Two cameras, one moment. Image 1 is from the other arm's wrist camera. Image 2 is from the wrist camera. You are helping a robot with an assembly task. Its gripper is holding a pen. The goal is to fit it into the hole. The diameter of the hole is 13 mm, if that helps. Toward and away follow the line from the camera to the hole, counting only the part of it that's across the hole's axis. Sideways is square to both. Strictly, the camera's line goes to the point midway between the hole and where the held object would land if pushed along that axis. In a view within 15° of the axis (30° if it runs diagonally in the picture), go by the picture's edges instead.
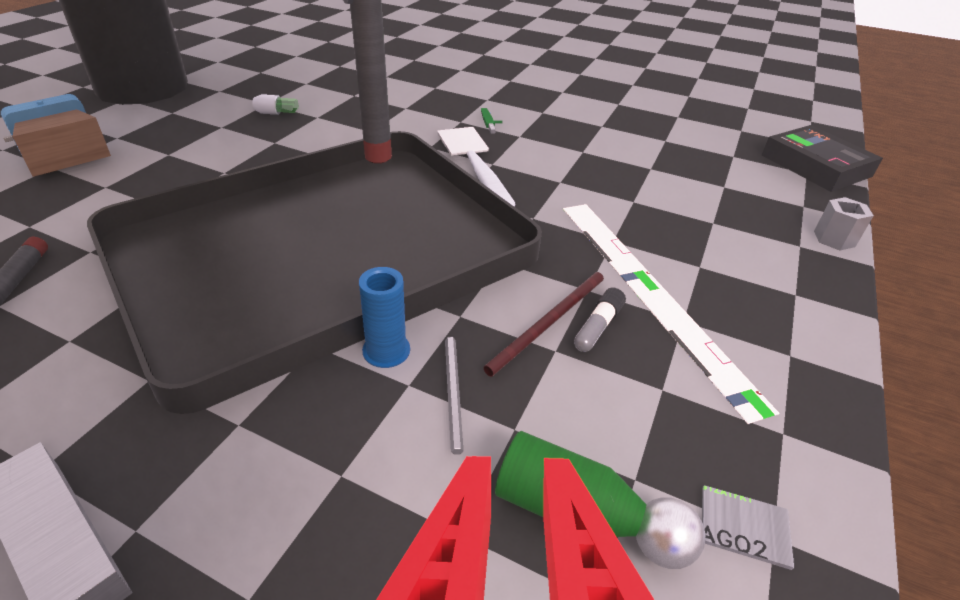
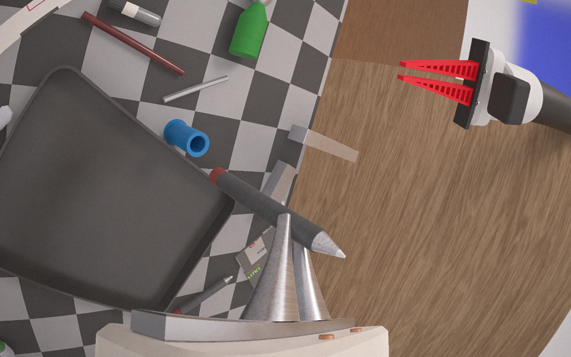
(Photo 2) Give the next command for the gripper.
Move the pen 11.1 mm up in the image and 10.3 mm away from the camera. Then guide it straight in.
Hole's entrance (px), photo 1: [381, 280]
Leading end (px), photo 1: [378, 158]
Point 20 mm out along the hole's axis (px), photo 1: [378, 243]
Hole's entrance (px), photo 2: [198, 144]
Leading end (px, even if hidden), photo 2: [216, 175]
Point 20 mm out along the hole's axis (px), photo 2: [211, 151]
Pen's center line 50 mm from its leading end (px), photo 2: [272, 212]
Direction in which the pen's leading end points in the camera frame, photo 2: [-0.70, -0.35, 0.63]
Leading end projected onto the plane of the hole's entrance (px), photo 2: [180, 151]
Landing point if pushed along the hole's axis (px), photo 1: [385, 259]
